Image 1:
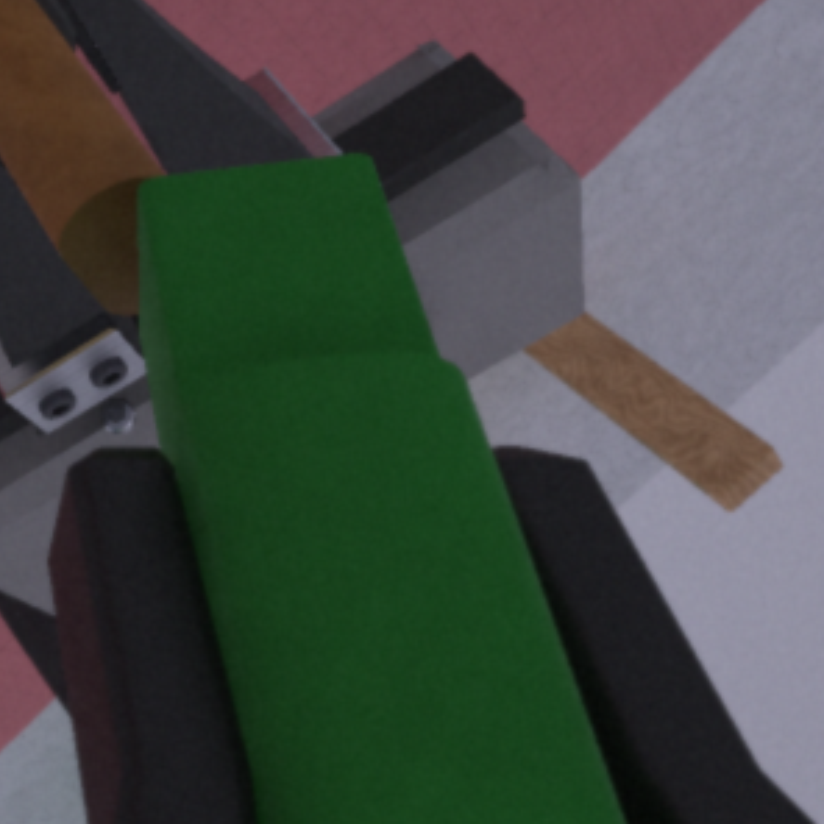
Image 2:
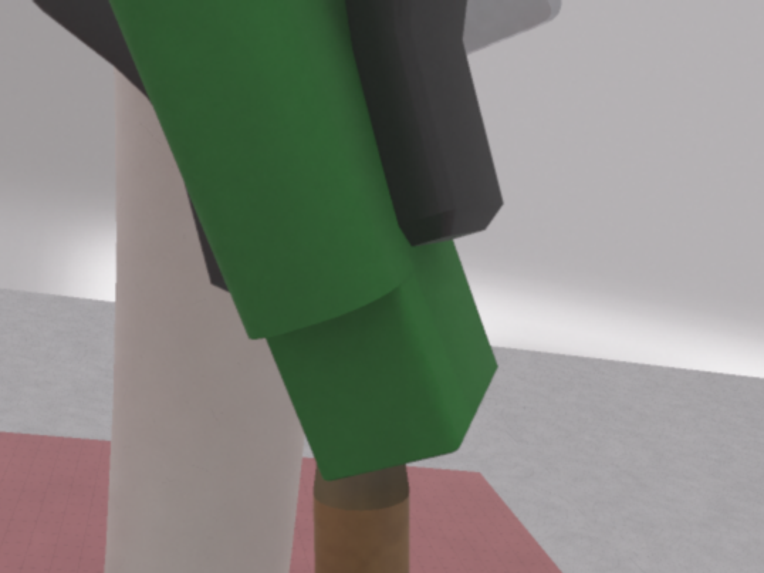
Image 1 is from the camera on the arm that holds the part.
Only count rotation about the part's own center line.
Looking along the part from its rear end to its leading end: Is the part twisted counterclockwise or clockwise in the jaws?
counterclockwise

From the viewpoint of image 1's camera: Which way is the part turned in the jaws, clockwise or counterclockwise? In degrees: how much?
counterclockwise, 11.5 deg

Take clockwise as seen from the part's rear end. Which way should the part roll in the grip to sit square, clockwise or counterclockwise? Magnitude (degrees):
clockwise, 11.5 deg
